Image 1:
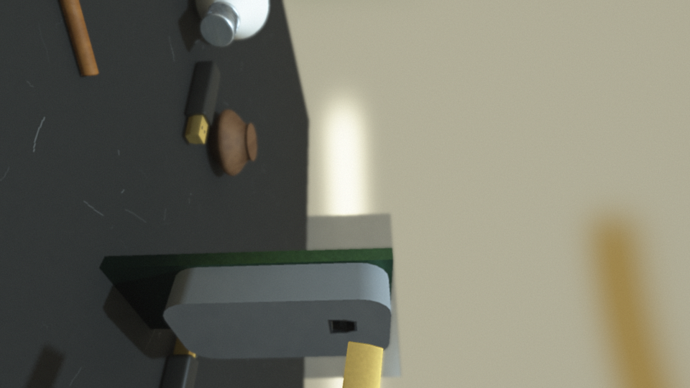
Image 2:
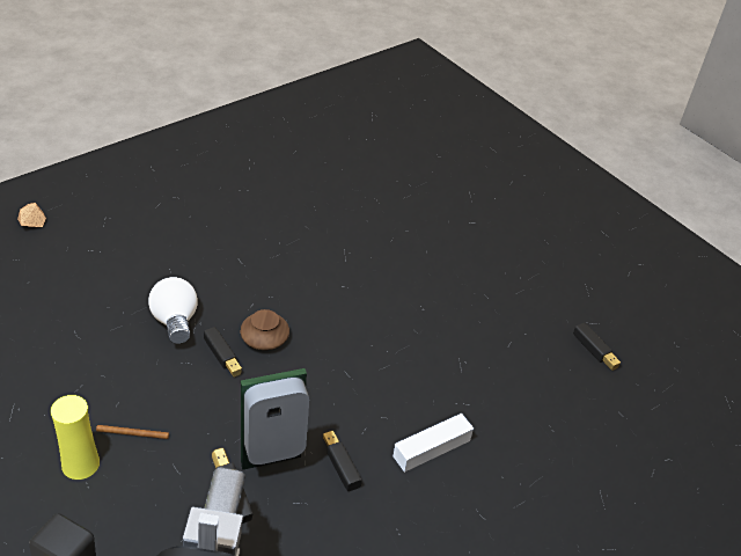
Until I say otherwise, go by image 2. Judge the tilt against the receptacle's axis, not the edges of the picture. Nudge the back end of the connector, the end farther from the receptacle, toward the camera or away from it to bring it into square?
Toward the camera
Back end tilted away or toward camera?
away
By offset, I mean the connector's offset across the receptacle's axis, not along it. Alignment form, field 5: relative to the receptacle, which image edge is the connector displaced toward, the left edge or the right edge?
Left edge
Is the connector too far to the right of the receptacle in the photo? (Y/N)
N
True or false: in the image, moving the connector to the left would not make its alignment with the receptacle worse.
False
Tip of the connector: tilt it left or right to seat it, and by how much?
Right by 5°
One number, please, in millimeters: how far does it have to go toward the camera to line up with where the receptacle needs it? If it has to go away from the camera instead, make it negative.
-14.0 mm
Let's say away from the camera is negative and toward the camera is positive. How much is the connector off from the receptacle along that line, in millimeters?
+14.0 mm
